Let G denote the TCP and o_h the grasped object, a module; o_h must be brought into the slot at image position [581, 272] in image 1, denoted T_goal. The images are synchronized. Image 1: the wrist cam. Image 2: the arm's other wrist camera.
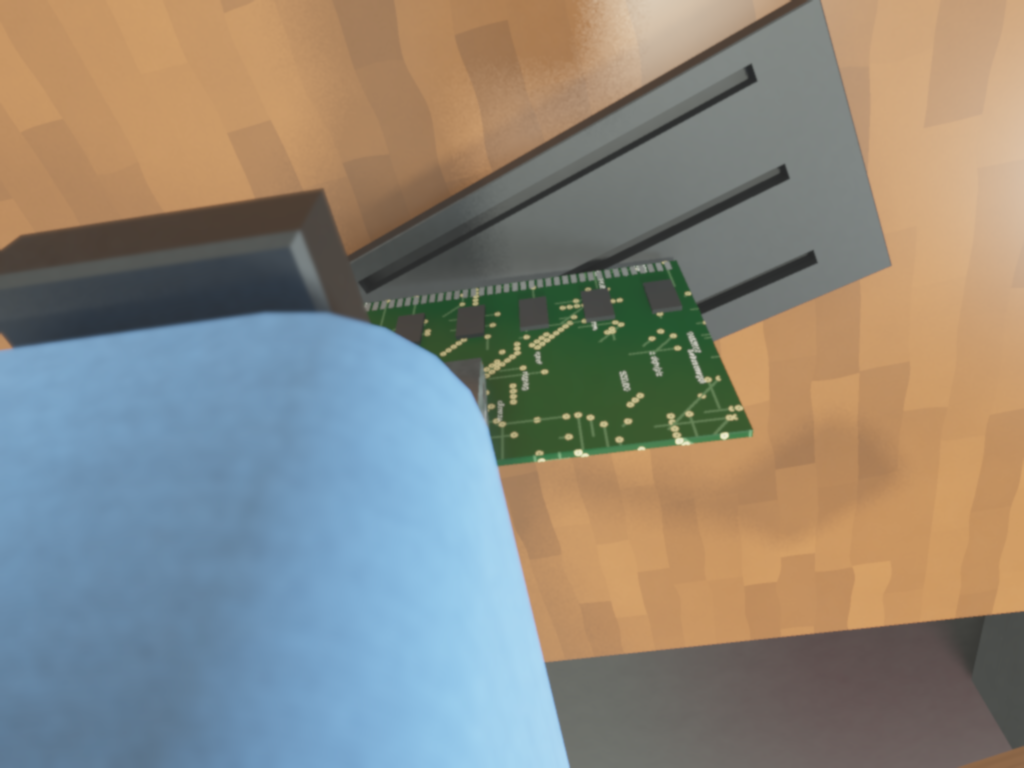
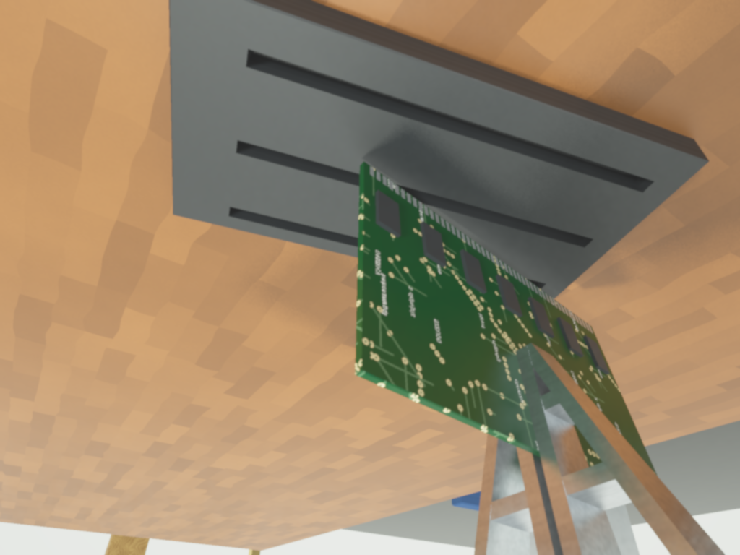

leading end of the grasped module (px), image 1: (471, 291)
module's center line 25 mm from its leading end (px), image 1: (466, 351)
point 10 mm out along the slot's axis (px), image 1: (583, 290)
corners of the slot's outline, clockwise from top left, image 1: (410, 349), (782, 164), (788, 179), (418, 360)
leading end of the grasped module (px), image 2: (495, 259)
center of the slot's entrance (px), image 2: (430, 199)
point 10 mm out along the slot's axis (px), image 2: (432, 226)
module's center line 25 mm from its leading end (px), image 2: (514, 327)
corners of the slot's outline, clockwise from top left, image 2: (239, 140), (592, 238), (583, 247), (237, 153)
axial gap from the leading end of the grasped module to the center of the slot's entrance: 5.1 mm
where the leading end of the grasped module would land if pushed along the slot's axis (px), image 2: (492, 245)
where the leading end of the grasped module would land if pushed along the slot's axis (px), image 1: (473, 282)
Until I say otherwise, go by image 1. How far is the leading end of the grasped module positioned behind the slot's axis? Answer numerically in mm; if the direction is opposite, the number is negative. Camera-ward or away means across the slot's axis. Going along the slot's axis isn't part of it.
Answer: 5.0
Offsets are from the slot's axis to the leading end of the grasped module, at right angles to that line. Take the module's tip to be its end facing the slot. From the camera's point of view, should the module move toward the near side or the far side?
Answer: Toward the near side.
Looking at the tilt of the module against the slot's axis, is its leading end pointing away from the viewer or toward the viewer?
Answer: toward
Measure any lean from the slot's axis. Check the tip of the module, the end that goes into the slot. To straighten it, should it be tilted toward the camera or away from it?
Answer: Away from it
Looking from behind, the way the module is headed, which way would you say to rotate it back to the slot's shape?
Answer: Counterclockwise.
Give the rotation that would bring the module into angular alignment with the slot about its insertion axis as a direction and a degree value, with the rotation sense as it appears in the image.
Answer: anticlockwise 21 deg
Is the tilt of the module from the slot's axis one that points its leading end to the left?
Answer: yes
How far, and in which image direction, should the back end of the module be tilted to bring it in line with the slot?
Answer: 4° to the left
